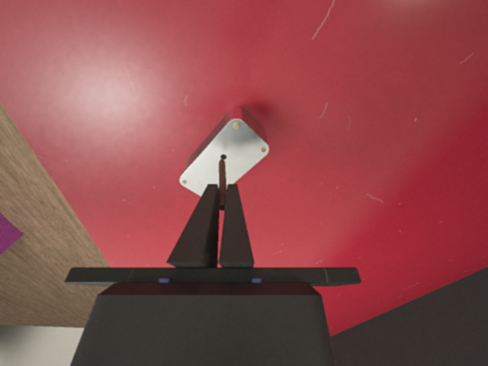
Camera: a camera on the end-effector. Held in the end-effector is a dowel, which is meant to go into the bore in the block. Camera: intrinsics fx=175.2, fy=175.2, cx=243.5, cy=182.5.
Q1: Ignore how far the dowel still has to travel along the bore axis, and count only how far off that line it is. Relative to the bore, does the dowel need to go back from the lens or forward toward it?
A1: Back from the lens, 2.7 mm.
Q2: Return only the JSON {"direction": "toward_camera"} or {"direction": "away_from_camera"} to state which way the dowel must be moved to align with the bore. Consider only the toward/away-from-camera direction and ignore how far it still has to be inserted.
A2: {"direction": "away_from_camera"}
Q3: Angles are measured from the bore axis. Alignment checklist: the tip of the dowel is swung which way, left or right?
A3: left
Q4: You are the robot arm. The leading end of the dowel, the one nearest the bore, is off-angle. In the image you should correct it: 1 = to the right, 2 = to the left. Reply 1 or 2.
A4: 1
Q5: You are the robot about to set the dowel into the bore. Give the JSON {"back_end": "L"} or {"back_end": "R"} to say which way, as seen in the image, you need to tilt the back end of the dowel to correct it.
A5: {"back_end": "L"}
